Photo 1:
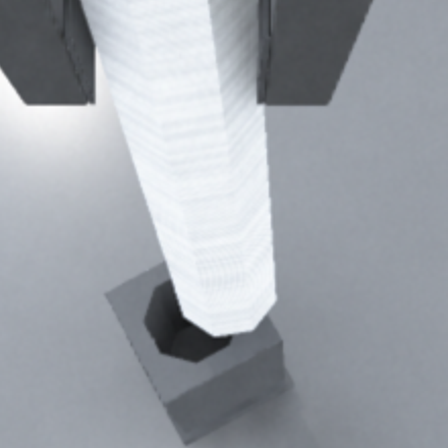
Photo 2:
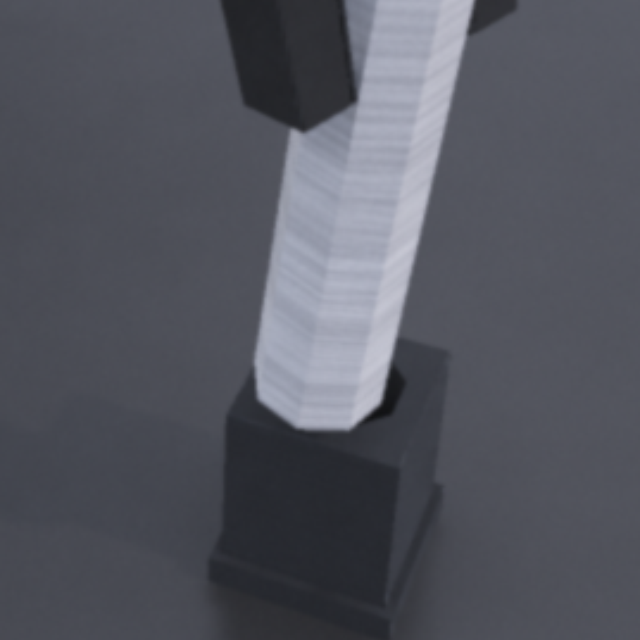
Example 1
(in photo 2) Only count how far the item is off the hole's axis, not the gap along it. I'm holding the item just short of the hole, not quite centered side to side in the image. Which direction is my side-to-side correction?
Rightward.

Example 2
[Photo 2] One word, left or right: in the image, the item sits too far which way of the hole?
left

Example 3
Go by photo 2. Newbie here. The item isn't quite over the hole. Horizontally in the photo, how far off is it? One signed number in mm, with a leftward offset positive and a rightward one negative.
+4.5 mm

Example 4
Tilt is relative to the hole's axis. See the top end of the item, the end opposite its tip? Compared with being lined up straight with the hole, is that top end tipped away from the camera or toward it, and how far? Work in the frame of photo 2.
Toward the camera, 4 degrees.

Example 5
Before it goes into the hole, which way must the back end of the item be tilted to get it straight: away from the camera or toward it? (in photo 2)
The back end must be tilted 4° away from the camera.

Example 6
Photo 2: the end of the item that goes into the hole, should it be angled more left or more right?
right

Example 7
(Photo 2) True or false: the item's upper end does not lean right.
false

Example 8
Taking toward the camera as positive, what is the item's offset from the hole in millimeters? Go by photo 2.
9.1 mm
